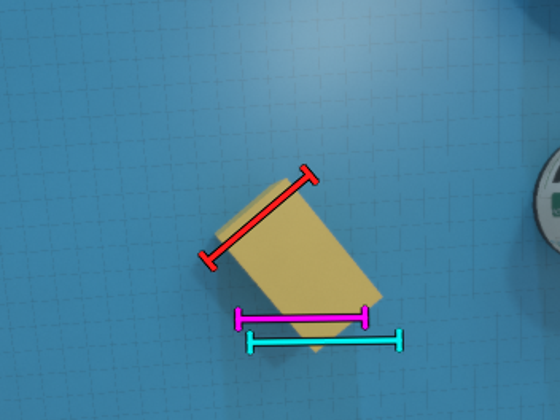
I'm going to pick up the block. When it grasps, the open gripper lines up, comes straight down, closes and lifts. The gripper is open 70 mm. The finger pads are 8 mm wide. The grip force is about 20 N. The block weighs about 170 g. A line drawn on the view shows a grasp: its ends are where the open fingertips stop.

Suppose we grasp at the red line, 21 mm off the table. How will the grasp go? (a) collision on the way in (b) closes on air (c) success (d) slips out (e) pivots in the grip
c
